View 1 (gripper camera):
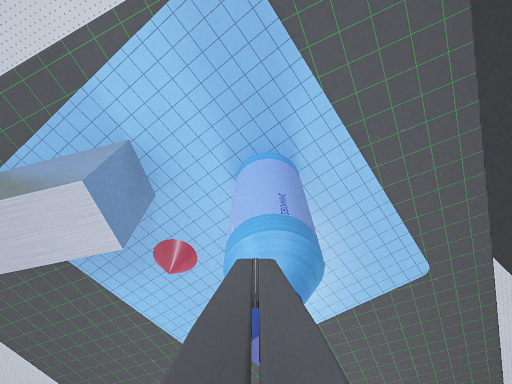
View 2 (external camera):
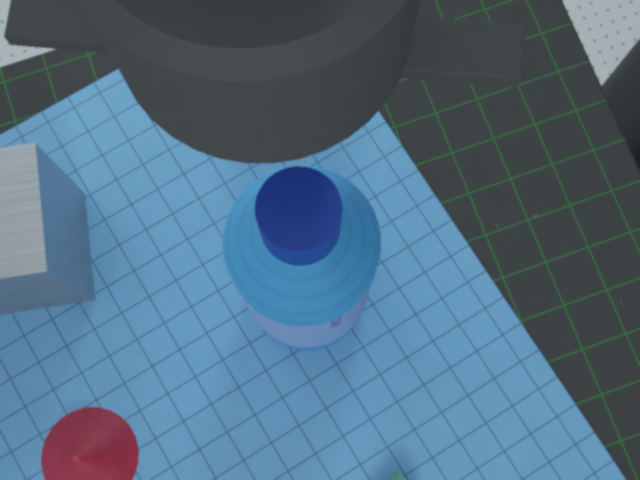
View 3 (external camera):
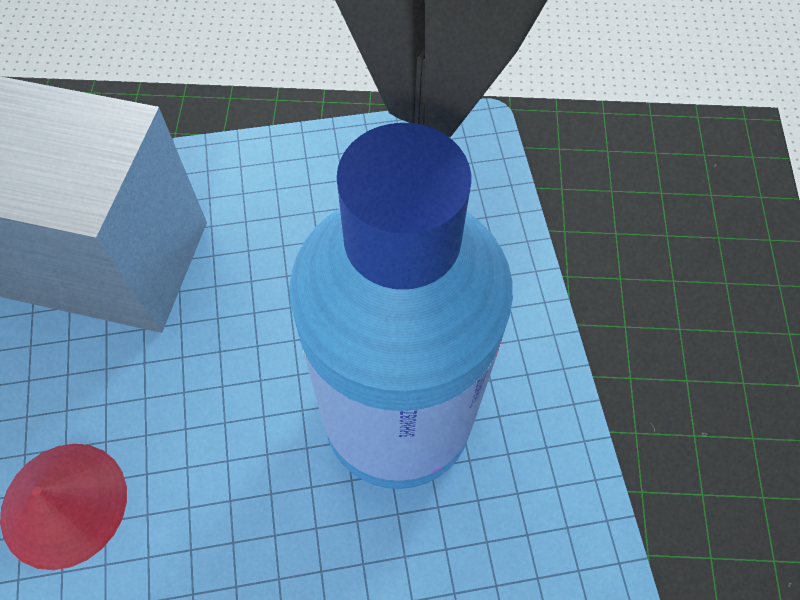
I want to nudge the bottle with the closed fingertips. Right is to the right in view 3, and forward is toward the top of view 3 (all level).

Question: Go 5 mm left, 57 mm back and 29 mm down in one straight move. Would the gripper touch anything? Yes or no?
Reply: Yes
